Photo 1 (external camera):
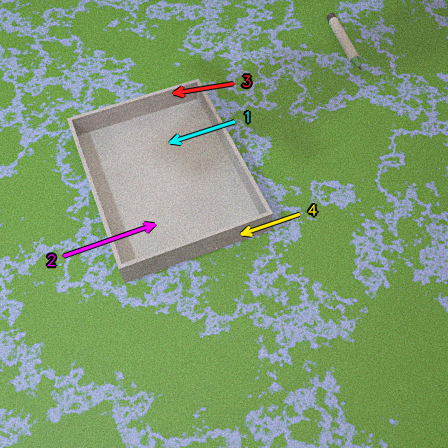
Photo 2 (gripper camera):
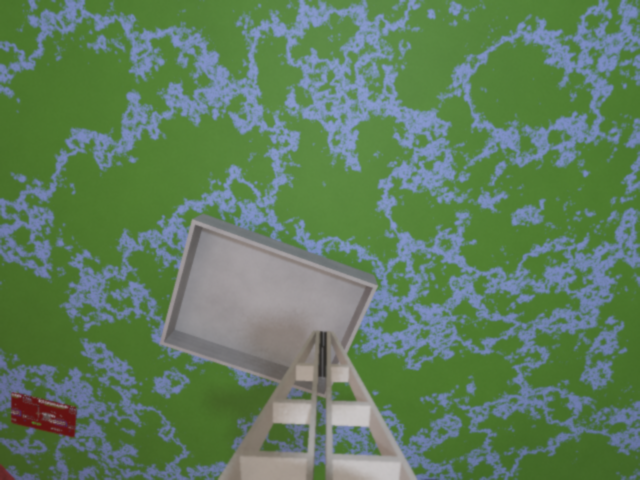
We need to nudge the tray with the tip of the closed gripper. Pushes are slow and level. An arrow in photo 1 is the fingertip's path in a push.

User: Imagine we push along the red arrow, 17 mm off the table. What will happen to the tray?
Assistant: It slides, and turns counterclockwise by about 10° (seen from above).
